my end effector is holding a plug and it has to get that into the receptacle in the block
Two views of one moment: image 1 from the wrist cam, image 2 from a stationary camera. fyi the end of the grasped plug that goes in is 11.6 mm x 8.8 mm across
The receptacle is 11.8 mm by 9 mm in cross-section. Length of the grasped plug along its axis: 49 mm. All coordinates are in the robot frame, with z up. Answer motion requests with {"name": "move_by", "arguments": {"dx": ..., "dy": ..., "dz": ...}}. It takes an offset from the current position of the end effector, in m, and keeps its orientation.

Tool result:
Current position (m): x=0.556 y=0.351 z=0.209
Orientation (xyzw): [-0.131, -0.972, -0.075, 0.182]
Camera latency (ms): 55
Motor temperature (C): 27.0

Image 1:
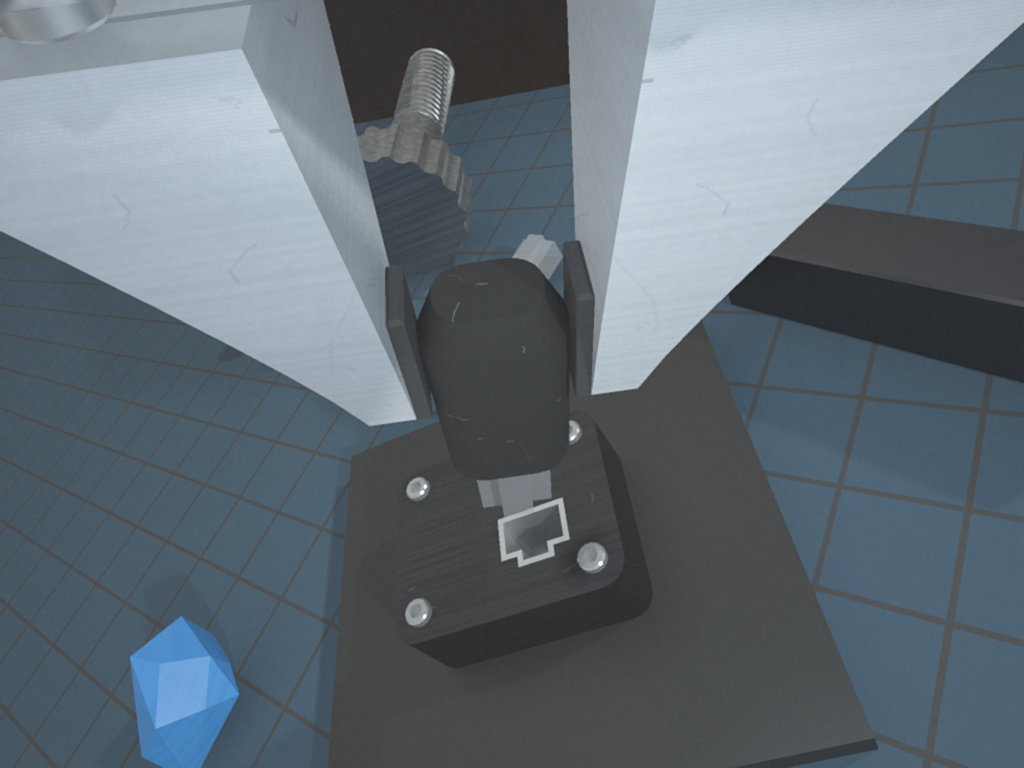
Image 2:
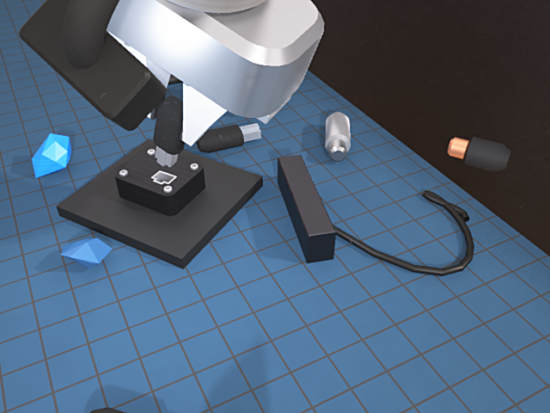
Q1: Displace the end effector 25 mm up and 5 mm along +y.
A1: {"name": "move_by", "arguments": {"dx": 0.000, "dy": 0.005, "dz": 0.025}}

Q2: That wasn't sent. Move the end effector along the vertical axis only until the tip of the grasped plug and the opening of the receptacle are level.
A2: {"name": "move_by", "arguments": {"dx": 0.000, "dy": 0.000, "dz": -0.015}}

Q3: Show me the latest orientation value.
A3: [-0.131, -0.972, -0.075, 0.182]
